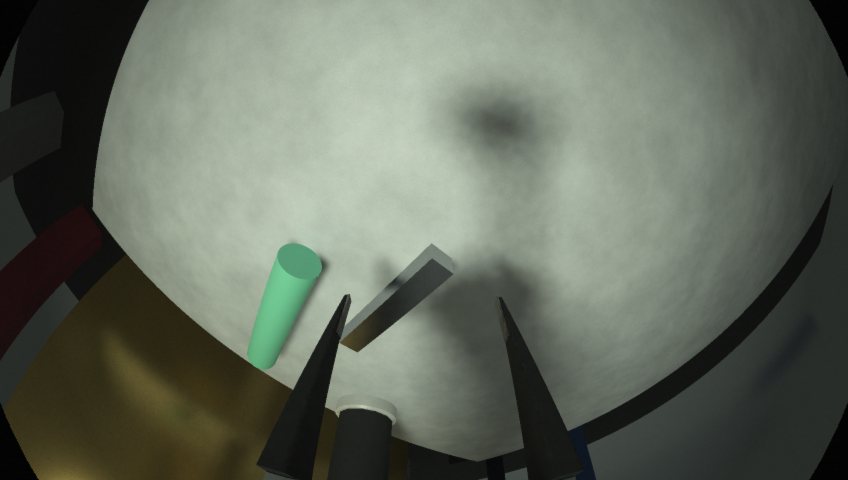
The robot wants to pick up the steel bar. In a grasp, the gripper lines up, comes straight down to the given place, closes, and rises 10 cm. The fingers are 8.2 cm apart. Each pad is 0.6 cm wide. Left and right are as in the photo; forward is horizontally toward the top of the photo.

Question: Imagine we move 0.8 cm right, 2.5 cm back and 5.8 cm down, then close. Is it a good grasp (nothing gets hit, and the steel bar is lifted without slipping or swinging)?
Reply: No
